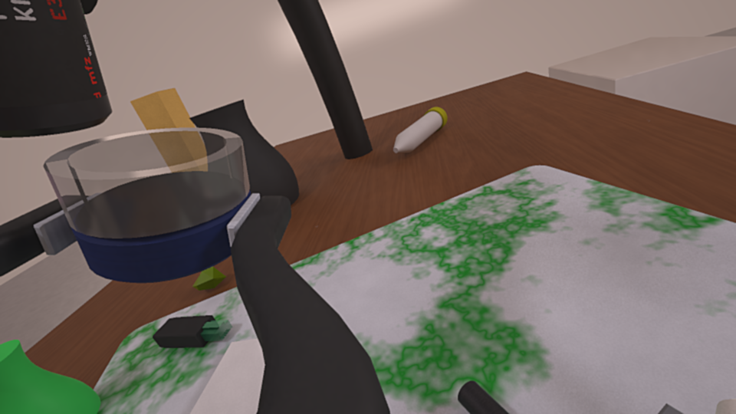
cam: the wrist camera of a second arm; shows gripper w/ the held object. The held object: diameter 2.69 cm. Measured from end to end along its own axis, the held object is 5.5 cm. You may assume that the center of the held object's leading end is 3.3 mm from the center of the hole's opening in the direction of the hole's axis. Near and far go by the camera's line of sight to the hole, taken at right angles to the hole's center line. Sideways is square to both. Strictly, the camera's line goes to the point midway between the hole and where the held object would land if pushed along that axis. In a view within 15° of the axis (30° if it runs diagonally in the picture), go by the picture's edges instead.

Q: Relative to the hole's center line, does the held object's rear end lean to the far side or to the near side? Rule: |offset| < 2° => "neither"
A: neither

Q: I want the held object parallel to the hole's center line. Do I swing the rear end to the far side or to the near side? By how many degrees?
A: 2° to the far side

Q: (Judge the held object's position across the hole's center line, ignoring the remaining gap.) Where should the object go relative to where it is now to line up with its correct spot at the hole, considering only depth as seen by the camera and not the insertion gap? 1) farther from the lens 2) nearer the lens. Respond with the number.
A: 2

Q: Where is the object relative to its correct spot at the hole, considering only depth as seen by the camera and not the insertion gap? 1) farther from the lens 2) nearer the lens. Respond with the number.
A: 1

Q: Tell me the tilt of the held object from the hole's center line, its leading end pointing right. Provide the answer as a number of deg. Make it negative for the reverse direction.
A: -1

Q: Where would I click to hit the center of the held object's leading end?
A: (44, 124)

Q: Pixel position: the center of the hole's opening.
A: (154, 147)

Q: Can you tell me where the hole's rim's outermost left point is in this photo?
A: (67, 161)

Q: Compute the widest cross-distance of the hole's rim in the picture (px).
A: 161

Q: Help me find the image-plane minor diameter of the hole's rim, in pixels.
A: 36

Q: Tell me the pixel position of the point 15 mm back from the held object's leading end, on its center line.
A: (16, 53)

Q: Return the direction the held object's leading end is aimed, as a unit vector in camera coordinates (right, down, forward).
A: [-0.05, 0.89, 0.45]
